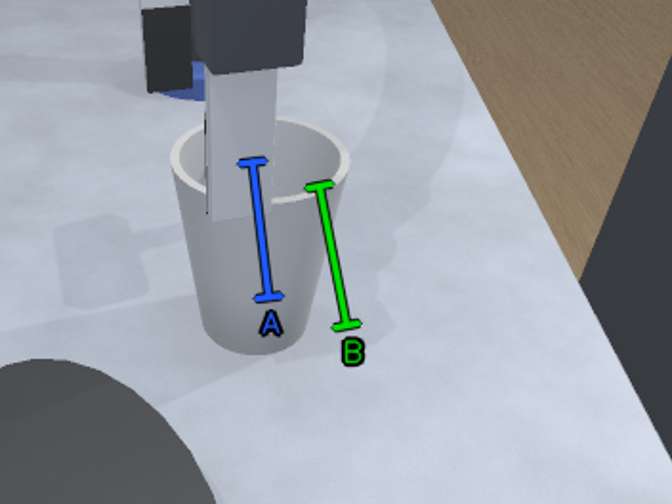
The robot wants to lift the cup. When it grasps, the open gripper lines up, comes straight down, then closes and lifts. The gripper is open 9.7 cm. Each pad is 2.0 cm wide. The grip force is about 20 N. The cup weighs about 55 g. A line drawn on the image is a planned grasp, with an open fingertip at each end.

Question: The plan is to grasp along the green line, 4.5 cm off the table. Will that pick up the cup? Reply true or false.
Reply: false
